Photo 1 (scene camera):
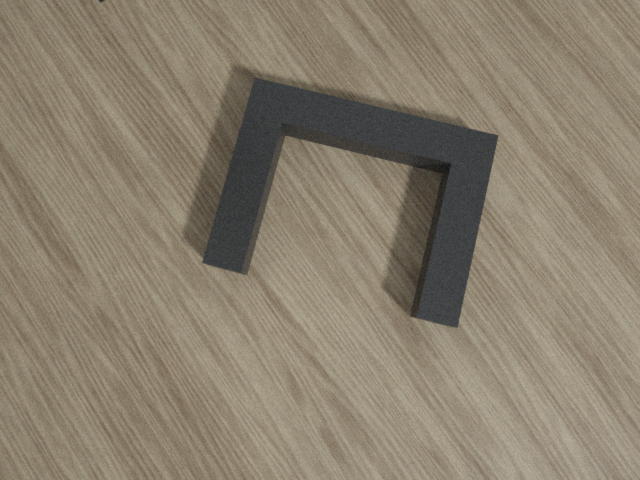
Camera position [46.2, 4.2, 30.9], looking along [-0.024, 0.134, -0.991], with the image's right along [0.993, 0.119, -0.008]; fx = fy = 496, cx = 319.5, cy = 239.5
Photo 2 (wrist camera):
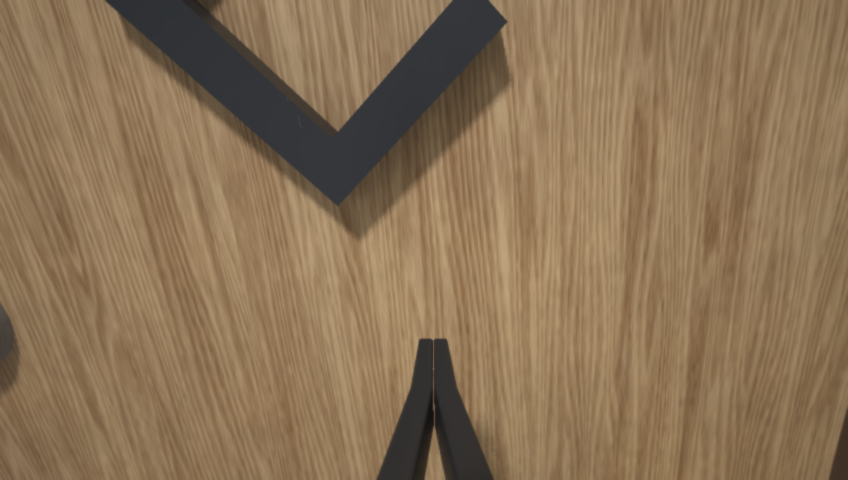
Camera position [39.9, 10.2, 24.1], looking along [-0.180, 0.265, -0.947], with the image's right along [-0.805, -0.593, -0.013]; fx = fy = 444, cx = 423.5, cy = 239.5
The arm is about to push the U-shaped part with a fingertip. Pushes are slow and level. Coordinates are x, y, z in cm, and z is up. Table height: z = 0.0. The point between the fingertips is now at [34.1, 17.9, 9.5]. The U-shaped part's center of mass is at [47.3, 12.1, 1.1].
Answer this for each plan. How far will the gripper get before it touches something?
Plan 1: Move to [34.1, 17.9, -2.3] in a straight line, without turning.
About 9.5 cm
